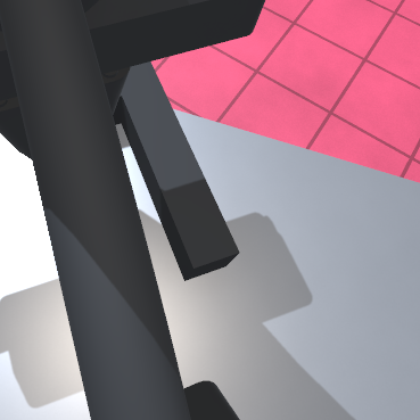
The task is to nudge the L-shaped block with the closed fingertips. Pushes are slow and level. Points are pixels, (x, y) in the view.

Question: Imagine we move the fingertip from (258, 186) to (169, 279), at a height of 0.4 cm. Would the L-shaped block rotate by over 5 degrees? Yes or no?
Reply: Yes
